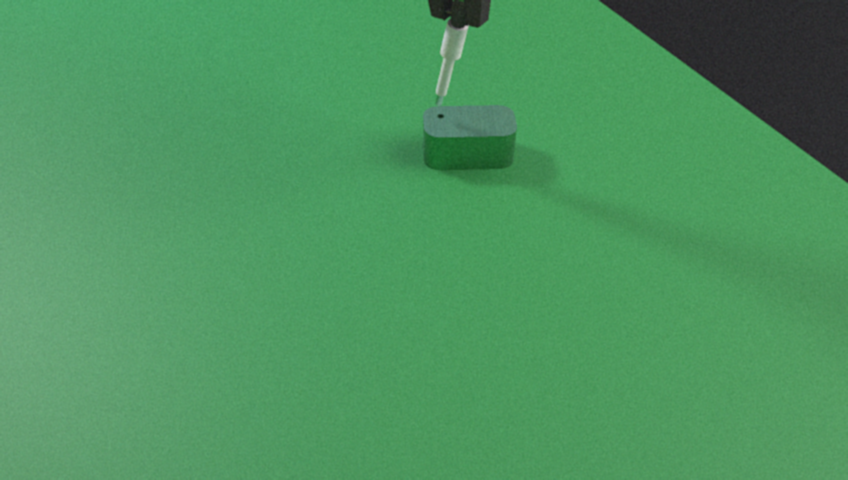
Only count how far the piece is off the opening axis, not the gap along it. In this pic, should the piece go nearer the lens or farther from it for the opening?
Farther
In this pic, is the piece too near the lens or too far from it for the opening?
Too near
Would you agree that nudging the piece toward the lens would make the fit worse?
Yes
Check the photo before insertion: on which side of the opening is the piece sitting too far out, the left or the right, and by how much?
The left, 1 mm
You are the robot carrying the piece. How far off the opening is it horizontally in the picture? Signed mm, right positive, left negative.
-1 mm
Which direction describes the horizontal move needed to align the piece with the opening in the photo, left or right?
Right
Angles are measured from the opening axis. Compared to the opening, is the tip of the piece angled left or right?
Left.
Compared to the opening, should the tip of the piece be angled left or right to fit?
Right.
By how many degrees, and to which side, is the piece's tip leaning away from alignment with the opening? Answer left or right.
9 degrees, left
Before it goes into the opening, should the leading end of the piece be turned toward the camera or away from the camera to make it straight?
toward
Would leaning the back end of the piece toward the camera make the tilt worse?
Yes
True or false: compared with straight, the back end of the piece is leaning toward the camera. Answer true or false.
true
